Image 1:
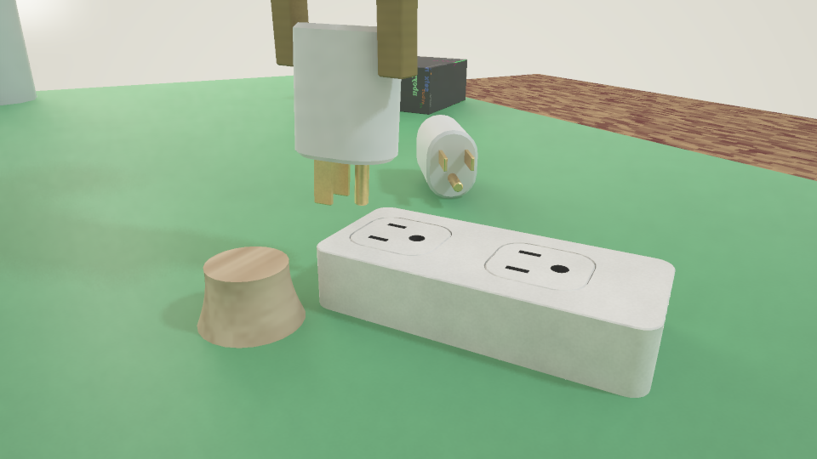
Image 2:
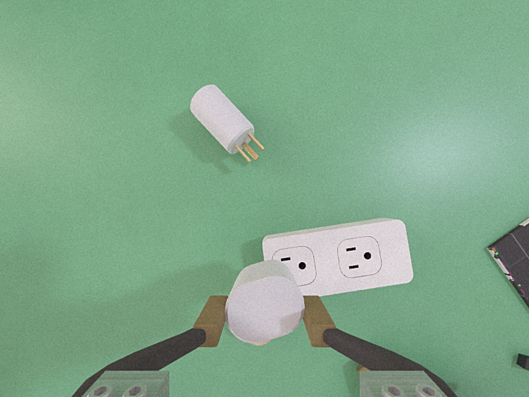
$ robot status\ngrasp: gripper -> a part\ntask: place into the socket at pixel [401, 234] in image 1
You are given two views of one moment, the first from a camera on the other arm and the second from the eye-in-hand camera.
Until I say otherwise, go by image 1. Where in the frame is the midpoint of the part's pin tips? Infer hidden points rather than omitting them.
x=345, y=201
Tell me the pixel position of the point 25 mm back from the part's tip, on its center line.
x=346, y=128
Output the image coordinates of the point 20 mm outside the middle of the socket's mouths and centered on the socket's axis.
x=401, y=177
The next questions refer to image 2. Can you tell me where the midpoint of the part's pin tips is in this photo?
x=264, y=275
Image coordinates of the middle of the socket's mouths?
x=294, y=267
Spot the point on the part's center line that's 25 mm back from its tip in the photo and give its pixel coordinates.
x=264, y=287
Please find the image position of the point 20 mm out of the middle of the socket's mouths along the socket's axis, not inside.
x=298, y=275
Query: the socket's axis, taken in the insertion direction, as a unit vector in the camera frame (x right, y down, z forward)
[0.00, 0.02, 1.00]
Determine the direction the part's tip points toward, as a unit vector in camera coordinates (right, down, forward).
[0.00, 0.08, 1.00]
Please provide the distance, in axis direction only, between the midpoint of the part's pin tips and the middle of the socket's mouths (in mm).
8.2
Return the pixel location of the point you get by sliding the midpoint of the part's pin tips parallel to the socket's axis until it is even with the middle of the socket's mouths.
x=264, y=272
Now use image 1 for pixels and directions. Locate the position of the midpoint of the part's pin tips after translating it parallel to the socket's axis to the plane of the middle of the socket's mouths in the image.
x=346, y=223
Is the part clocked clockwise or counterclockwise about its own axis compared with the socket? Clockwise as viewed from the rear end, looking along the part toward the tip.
counterclockwise
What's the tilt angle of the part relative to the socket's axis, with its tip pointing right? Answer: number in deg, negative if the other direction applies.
-2
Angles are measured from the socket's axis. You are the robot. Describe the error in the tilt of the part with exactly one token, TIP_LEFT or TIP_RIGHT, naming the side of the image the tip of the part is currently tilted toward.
TIP_LEFT
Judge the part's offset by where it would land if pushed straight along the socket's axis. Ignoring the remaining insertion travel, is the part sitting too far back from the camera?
Yes.
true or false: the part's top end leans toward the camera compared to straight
false
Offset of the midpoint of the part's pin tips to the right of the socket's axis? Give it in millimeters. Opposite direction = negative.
-18.6
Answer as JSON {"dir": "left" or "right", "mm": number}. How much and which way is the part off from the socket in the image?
{"dir": "left", "mm": 18.6}
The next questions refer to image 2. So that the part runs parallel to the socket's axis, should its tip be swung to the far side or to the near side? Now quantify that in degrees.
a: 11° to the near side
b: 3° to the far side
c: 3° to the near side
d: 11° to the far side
c
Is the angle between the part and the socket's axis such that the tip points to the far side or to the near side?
far side
